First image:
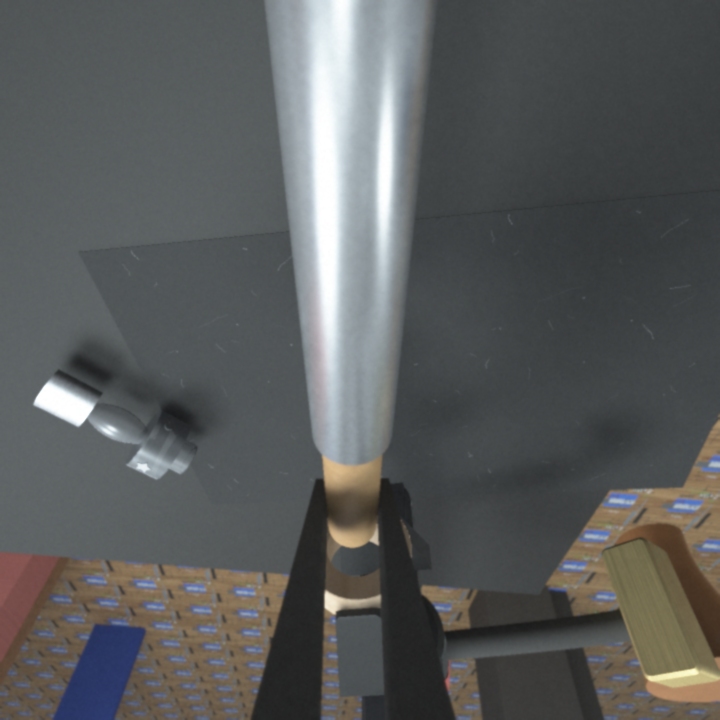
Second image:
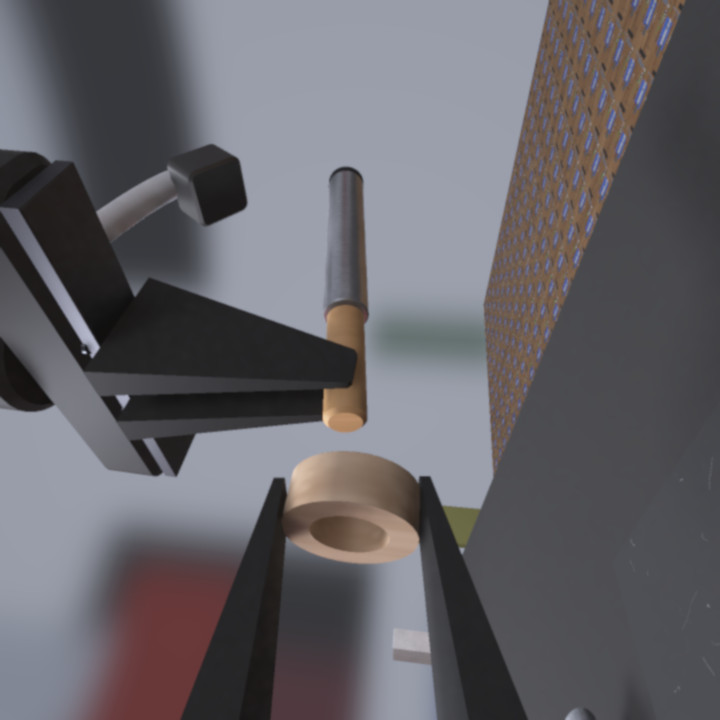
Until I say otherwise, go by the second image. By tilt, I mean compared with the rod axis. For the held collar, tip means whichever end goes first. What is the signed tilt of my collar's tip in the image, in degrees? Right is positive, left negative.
8°

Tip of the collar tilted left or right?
Right

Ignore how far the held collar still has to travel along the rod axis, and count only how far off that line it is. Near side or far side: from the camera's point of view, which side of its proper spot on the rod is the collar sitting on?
Near side

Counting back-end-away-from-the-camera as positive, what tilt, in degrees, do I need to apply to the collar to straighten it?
3 degrees

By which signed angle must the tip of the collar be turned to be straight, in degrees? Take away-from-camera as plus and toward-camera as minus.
-3°

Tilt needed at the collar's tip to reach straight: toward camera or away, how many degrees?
Toward, 3°

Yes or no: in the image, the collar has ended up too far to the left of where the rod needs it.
No
